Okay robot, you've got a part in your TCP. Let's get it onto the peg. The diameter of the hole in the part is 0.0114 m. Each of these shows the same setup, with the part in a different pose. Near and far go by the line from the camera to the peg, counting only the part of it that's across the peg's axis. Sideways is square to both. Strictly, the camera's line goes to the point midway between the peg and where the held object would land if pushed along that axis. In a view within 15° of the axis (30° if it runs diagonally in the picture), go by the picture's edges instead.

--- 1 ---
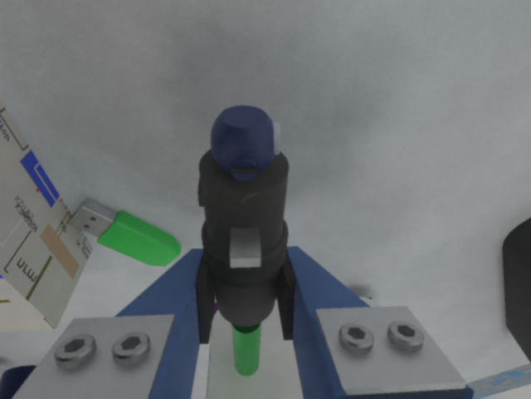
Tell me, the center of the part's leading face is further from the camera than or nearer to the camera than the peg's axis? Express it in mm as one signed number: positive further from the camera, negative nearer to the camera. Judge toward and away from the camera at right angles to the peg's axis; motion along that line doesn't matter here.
0.0
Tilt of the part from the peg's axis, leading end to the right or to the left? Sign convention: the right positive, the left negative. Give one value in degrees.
0
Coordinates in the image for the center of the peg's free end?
[246, 318]

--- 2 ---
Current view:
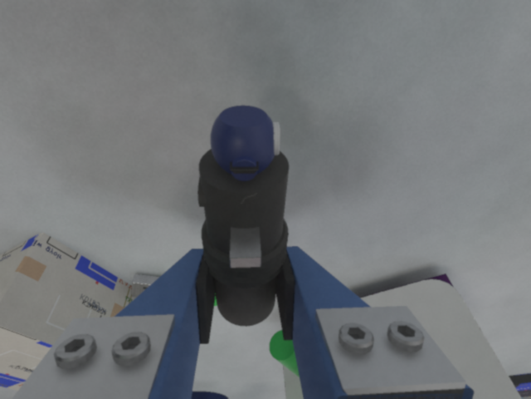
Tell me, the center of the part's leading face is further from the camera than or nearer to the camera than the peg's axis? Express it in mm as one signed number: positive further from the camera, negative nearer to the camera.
3.3
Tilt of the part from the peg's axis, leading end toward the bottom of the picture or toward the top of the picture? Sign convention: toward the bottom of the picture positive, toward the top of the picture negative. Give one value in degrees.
21
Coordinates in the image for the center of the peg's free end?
[282, 344]

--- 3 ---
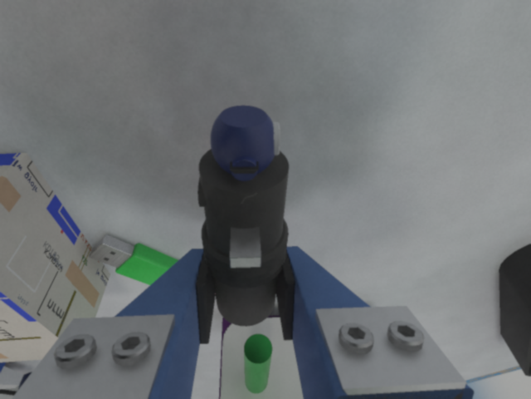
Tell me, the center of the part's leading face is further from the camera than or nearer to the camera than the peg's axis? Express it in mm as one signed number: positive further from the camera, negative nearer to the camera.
4.8
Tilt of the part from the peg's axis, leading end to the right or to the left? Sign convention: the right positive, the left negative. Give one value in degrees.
0
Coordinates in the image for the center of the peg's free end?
[258, 348]

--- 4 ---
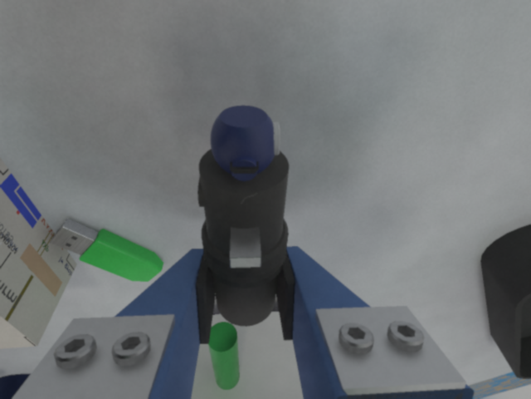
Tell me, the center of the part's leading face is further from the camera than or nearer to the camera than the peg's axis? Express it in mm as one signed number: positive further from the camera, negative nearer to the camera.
1.7
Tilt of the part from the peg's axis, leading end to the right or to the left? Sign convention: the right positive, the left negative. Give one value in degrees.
0
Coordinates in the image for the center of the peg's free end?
[222, 336]
